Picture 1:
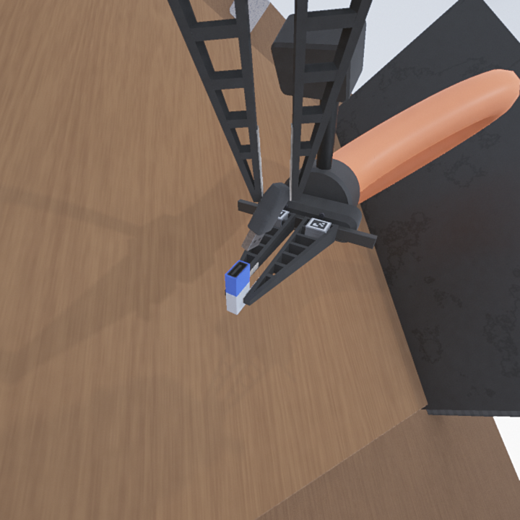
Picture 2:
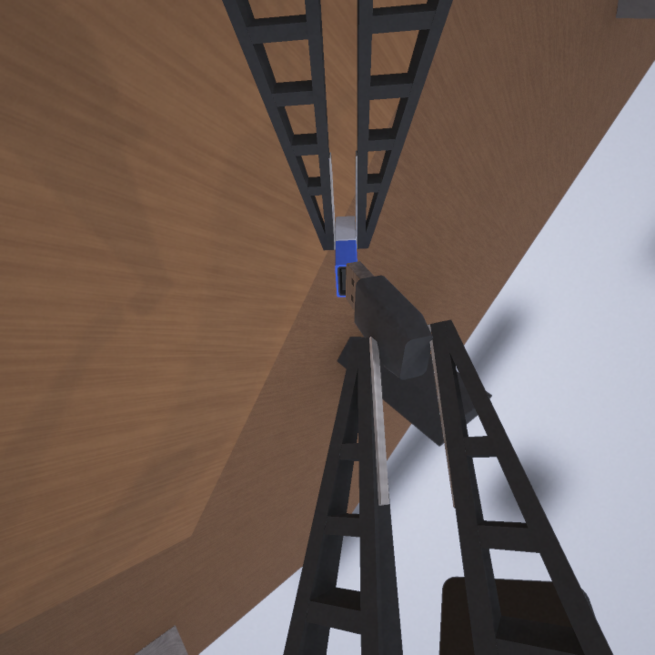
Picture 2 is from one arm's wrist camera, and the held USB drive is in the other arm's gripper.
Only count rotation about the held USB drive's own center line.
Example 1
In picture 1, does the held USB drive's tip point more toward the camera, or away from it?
Away
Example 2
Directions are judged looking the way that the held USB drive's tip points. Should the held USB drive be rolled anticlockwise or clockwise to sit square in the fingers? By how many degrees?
30 degrees anticlockwise
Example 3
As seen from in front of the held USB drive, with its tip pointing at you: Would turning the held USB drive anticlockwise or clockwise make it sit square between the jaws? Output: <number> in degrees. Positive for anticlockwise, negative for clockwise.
-30
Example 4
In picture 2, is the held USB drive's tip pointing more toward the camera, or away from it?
Away
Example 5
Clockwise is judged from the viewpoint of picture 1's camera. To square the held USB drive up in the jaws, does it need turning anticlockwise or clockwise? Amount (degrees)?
30 degrees anticlockwise
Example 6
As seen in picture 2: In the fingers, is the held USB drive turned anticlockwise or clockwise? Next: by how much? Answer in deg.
30 degrees clockwise
